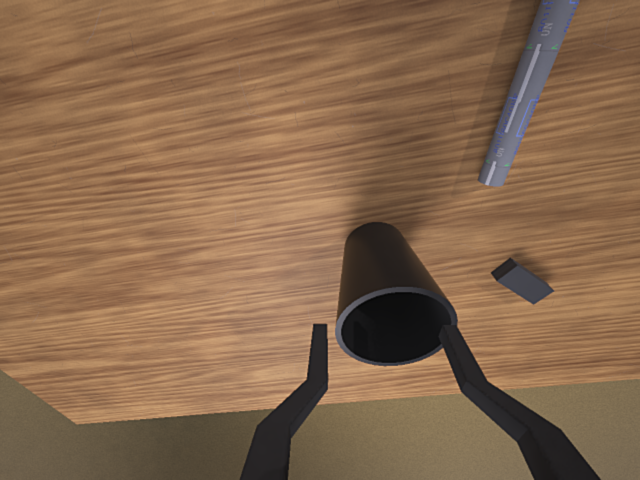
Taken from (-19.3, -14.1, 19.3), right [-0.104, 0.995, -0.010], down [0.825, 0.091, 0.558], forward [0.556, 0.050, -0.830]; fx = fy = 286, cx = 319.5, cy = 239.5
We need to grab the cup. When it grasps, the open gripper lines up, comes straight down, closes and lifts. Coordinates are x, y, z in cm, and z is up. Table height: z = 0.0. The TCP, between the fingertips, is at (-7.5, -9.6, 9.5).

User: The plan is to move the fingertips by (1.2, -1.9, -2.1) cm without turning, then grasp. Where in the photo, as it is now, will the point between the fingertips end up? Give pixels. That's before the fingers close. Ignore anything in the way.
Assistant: (342, 312)

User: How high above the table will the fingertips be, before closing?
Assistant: 7.4 cm

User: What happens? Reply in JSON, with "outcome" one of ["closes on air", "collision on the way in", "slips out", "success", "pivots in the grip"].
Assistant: {"outcome": "success"}
